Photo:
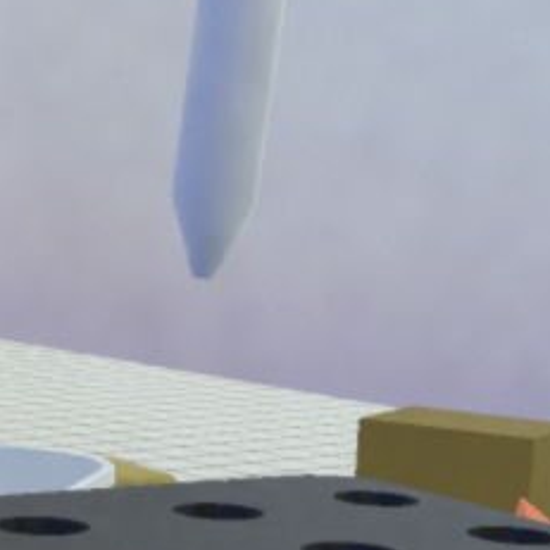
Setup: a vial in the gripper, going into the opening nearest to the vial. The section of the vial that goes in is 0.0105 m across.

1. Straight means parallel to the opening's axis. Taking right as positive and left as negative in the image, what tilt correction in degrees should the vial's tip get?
5°
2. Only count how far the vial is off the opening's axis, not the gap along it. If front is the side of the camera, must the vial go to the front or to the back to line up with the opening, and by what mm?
To the front, 6 mm.
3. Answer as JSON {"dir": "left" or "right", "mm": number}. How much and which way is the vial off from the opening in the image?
{"dir": "left", "mm": 3}
